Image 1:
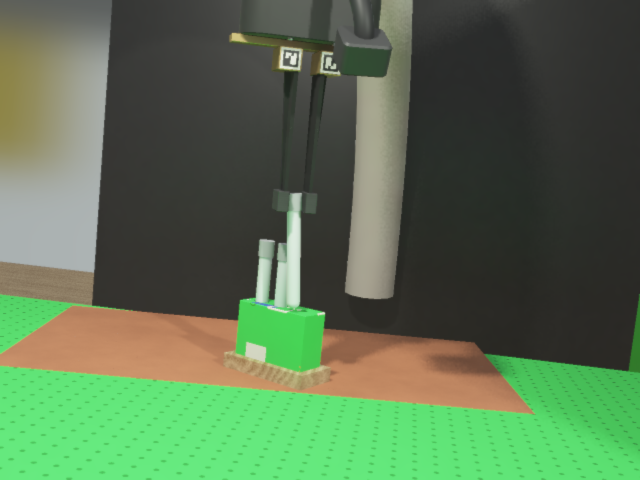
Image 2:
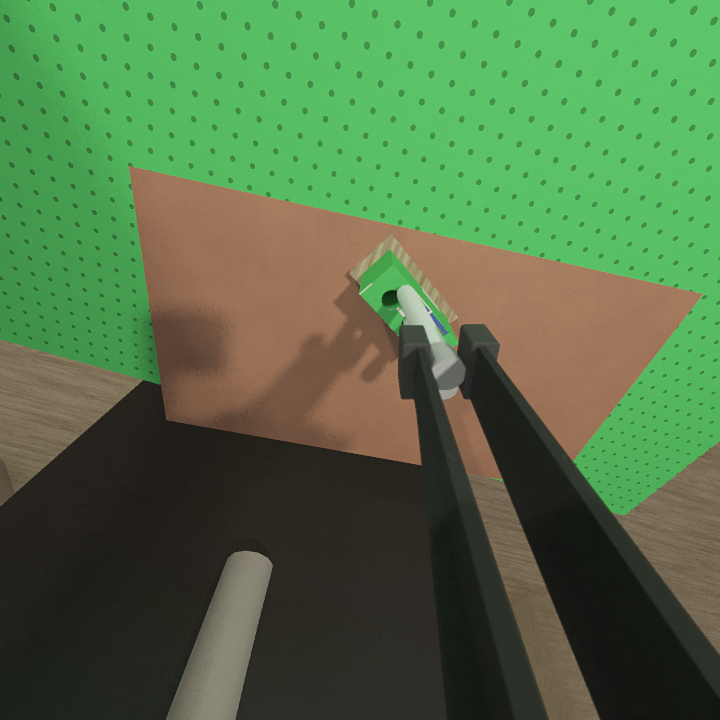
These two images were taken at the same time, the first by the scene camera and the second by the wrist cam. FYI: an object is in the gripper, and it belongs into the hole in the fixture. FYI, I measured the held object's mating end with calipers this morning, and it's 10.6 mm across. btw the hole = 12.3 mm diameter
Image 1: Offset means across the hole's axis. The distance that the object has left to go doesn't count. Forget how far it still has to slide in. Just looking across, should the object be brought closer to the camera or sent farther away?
farther away
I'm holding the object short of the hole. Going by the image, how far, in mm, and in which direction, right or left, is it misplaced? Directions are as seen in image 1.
5.8 mm, left
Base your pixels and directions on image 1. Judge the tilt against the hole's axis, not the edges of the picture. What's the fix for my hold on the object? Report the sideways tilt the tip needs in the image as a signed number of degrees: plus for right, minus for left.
-5°
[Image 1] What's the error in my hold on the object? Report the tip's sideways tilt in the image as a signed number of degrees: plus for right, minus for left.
5°
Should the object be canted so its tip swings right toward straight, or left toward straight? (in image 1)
Left
